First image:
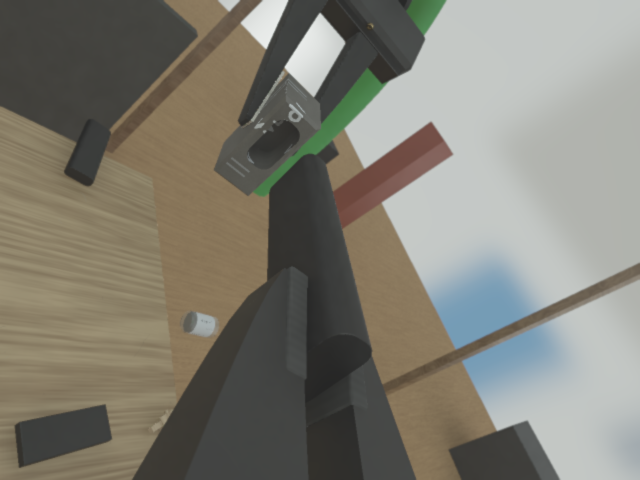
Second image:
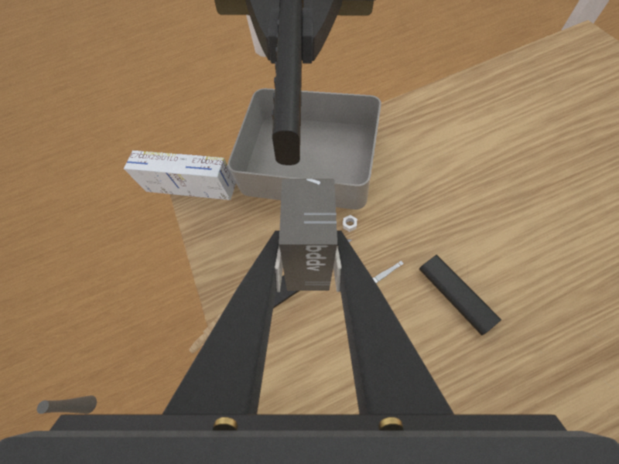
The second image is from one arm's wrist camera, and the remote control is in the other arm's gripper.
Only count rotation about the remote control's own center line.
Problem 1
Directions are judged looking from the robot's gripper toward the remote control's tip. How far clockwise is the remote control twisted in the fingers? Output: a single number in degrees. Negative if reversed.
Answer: 0
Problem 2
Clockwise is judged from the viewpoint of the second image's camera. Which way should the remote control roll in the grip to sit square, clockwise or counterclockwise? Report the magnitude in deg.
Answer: 0°
